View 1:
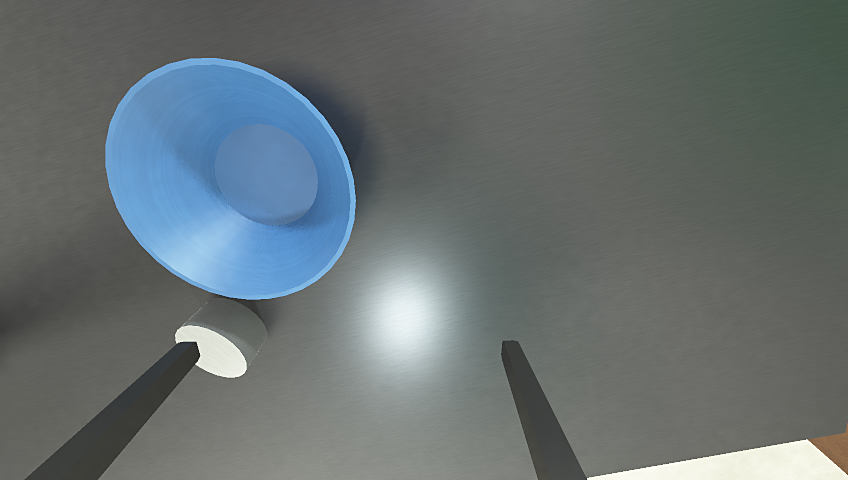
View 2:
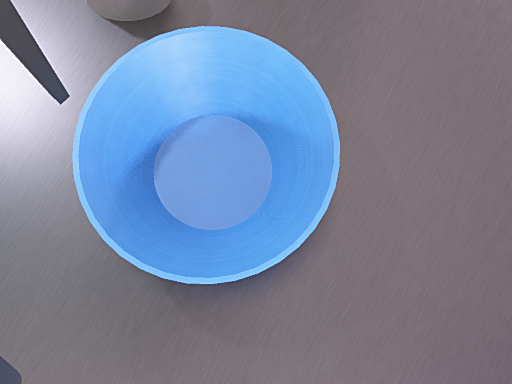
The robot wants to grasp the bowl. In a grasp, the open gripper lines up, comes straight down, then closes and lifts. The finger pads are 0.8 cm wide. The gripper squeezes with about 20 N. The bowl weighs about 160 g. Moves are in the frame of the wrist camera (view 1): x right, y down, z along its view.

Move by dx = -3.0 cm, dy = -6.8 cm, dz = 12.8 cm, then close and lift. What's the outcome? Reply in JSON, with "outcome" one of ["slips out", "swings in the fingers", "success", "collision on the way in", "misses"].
{"outcome": "swings in the fingers"}

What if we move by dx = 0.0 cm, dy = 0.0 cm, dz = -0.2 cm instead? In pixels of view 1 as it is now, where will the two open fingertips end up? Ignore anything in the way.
(194, 350) and (503, 349)

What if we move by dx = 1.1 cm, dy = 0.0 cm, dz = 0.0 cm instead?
(230, 348) and (533, 347)

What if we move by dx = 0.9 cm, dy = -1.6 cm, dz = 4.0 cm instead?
(272, 288) and (501, 287)

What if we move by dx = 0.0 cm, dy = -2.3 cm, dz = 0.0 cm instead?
(198, 281) and (501, 280)
